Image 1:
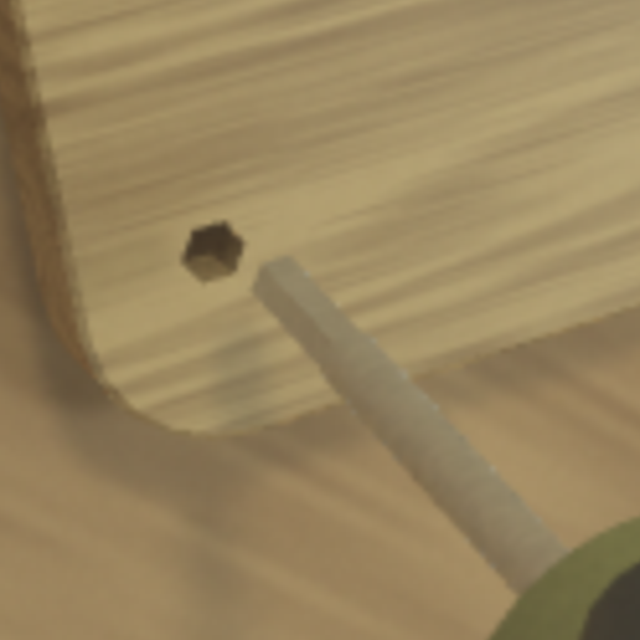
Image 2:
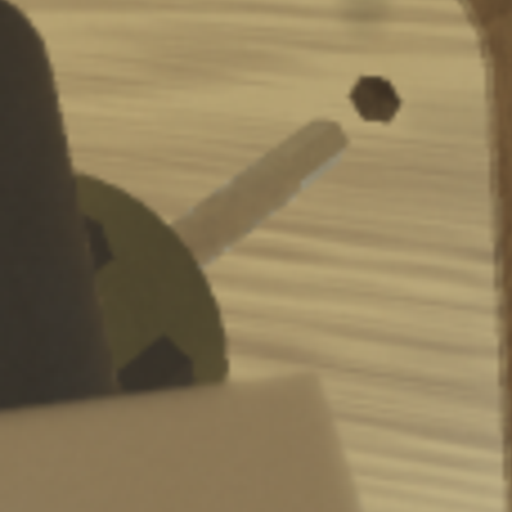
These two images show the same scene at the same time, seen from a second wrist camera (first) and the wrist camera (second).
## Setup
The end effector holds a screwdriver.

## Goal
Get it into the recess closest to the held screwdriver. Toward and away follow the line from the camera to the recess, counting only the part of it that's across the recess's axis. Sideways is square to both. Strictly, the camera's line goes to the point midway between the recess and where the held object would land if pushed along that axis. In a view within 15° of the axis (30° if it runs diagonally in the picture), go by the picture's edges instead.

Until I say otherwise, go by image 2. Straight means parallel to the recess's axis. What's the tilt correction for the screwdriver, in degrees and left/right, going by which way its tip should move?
6° left
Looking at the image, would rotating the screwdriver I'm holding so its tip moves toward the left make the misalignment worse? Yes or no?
No
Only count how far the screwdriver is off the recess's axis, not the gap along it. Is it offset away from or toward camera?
Away
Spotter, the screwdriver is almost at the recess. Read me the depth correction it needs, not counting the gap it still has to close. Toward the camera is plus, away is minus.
+1 mm
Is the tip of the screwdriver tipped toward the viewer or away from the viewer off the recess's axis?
away
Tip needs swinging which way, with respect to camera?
Toward the camera.
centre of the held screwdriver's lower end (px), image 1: (276, 279)
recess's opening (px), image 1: (213, 252)
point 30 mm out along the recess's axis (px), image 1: (414, 421)
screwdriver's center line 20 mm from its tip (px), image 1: (427, 445)
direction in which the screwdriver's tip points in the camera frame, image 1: [-0.54, -0.41, 0.73]
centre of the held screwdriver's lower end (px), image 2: (327, 139)
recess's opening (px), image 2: (375, 99)
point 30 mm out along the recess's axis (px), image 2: (230, 294)
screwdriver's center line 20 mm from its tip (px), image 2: (221, 220)
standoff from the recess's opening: 0.7 cm
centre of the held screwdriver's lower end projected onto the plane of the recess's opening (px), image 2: (358, 98)
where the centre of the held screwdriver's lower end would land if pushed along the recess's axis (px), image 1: (234, 244)
